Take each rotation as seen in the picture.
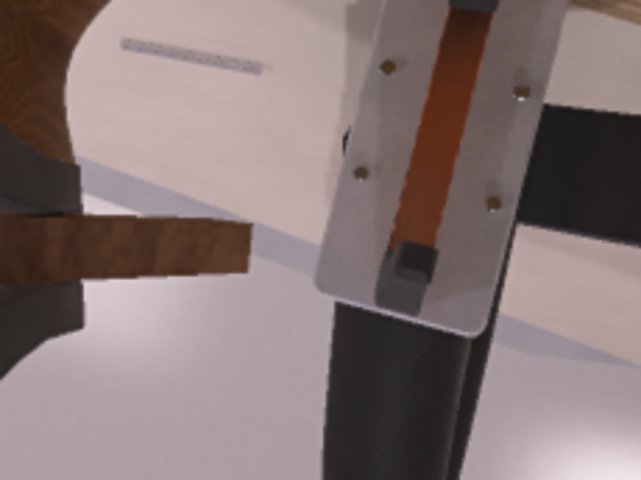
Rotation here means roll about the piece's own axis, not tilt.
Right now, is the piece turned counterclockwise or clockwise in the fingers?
Clockwise
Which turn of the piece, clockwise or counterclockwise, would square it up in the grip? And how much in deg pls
8.2° counterclockwise
